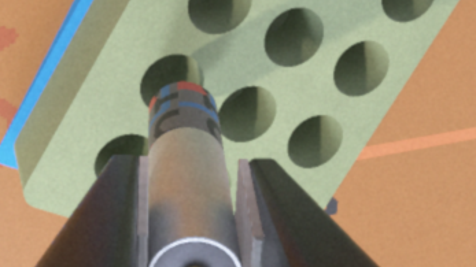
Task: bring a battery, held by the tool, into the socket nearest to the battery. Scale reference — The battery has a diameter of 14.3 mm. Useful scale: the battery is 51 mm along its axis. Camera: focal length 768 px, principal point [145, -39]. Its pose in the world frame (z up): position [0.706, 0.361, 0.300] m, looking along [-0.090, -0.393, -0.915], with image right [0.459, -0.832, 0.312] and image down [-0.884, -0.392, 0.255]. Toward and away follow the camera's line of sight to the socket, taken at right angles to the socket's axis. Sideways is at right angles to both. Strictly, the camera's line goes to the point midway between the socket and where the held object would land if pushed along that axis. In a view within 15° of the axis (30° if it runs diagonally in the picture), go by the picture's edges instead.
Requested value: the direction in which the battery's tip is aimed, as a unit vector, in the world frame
[0.19, -0.26, -0.95]

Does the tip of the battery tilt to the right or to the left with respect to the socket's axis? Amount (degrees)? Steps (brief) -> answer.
Tip at [182, 111]
30 mm back along its center line: [189, 197]
If it were straight, that would be at [237, 199]
The difference has a component of 40.2 px to the left
At about 5.83 px/mm, that's 40.2 / 5.83 = 6.9 mm
Its rear end leans asin(6.9 / 30) = 13° that way, so its tip points to the right
Answer: right, 13 degrees

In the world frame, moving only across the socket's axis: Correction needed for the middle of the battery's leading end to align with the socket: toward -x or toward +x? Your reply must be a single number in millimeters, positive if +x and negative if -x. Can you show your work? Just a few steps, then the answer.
Move to the right ≈ 1.2 mm, along [0.85, -0.51, 0.07]
Move away from the viewer ≈ -0.6 mm, along [-0.51, -0.86, -0.04]
x: 1.2 × 0.85 + -0.6 × -0.51 = 1.3 mm
Answer: 1.3

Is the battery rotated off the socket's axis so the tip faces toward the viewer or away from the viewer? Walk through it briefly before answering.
Tip at [182, 111]
30 mm back along its center line: [189, 197]
If it were straight, that would be at [237, 199]
The difference has a component of 22.9 px toward the viewer
At about 4.51 px/mm, that's 22.9 / 4.51 = 5.1 mm
Its rear end leans asin(5.1 / 30) = 10° that way, so its tip points away from the viewer
Answer: away

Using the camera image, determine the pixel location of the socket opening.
[172, 84]

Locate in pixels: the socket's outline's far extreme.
[187, 108]

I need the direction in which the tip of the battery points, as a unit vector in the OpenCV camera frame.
[0.01, -0.30, 0.95]

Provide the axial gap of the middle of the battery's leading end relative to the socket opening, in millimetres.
9.6 mm

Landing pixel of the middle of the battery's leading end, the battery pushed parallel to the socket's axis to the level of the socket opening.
[169, 89]

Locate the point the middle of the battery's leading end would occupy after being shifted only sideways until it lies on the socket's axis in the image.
[186, 106]

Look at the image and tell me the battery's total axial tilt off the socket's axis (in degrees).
17 degrees

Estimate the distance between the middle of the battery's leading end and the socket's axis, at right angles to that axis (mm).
1.4 mm
